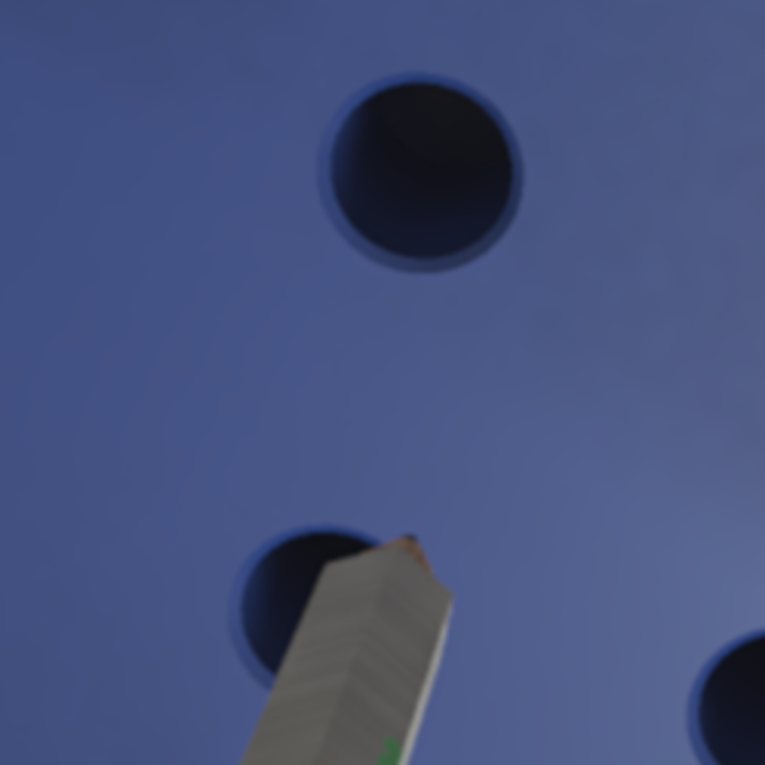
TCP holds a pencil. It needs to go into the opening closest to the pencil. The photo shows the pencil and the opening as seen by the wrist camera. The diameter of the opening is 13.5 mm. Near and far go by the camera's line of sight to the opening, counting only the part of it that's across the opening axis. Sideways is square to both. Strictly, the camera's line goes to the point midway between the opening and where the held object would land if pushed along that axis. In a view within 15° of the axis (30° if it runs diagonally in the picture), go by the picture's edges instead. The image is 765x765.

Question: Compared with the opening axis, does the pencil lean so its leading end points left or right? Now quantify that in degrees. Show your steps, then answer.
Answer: Leading end at [410, 540]
20 mm back along its center line: [358, 679]
If it were straight, that would be at [364, 675]
The difference has a component of 4.2 px left
At about 18.61 px/mm, that's 4.2 / 18.61 = 0.2 mm
Its tail end leans asin(0.2 / 20) = 1° that way, so its leading end points right
So: 1 degree right
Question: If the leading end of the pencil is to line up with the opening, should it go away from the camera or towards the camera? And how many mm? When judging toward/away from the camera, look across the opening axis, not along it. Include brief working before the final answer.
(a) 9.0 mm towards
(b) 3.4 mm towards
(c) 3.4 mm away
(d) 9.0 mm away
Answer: Leading end at [410, 540], opening at [419, 174]
Gap along the axis ≈ 44.1 mm
Pushed straight in, it lands at [482, 325]
Its miss has a component of 117.0 px away from the camera
Scale that way ≈ 12.97 px/mm
Offset = 117.0 / 12.97 = 9.0 mm
So: a
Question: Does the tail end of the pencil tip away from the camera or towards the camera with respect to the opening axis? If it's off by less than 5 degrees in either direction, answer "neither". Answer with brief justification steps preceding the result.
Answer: If it were straight, the pencil would be seen about 22° from end-on
It's seen about 23° from end-on
Its tail end leans 23 - 22 = 1° away from the camera, so its leading end points towards the camera
So: neither
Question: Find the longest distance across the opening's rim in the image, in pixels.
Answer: 185
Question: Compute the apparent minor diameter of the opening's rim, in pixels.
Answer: 176
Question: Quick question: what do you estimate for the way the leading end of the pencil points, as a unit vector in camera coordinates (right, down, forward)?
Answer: [0.02, -0.27, 0.96]
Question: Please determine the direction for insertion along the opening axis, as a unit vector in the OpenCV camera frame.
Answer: [0.01, -0.26, 0.97]
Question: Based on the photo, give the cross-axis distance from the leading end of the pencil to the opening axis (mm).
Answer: 12.4
